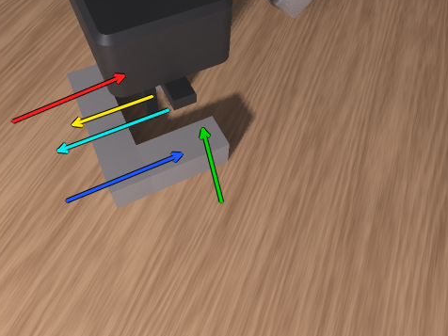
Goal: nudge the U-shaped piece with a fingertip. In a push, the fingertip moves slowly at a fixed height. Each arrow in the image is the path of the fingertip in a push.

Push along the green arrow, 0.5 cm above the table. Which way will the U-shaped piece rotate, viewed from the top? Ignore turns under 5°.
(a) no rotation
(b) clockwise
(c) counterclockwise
c

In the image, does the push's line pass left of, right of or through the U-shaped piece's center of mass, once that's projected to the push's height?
Right of it

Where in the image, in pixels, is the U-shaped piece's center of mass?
(135, 119)

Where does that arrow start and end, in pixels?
From (221, 201) to (203, 129)
